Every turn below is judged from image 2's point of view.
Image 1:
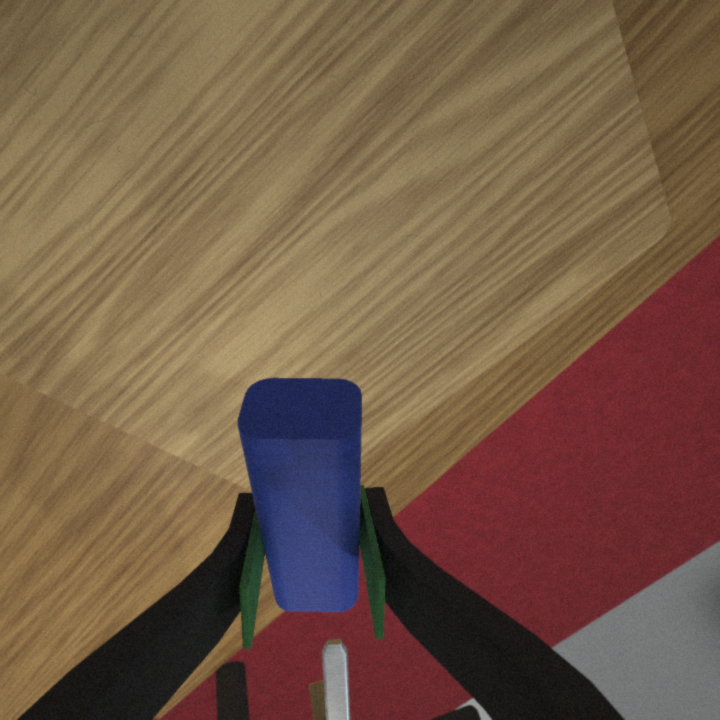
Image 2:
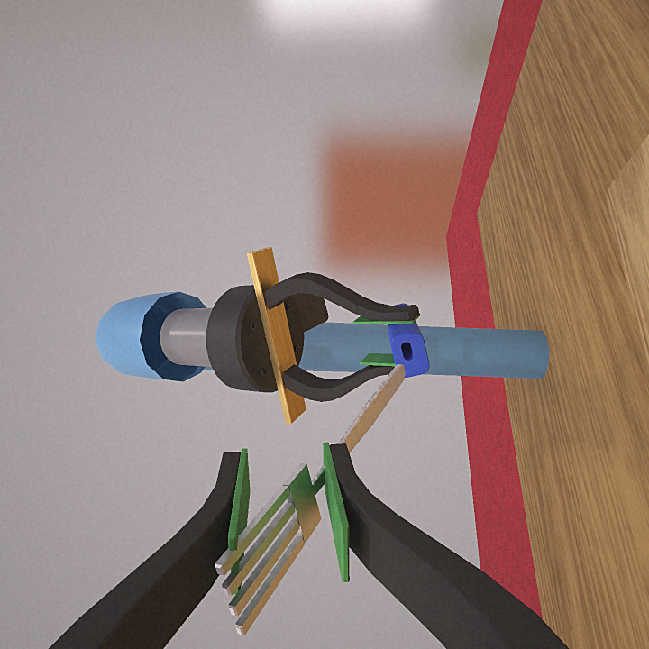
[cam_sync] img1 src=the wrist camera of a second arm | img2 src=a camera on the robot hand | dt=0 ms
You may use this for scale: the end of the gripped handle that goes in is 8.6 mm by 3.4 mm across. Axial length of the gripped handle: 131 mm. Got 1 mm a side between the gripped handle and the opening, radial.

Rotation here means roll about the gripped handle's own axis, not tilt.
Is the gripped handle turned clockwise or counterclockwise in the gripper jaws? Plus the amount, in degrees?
13.9 degrees counterclockwise
